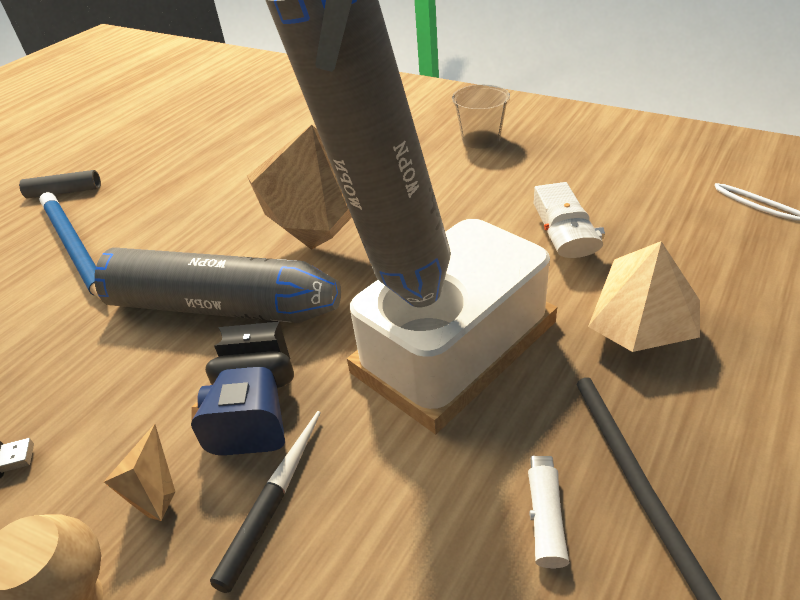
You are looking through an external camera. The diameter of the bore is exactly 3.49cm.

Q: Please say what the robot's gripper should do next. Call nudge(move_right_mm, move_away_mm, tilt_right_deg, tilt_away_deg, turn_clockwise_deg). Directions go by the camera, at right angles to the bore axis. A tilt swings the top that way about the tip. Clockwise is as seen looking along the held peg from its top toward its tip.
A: nudge(-0.7, 1.2, 11, -1, 0)
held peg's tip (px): [424, 295]
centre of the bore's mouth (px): [422, 298]
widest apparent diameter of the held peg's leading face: 34 px
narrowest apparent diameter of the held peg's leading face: 22 px
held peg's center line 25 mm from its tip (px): [408, 249]
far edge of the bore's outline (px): [420, 273]
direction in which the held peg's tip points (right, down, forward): [0.27, 0.72, 0.64]
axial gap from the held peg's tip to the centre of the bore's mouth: 3.0 mm
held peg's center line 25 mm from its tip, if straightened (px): [420, 248]
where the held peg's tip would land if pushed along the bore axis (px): [424, 300]
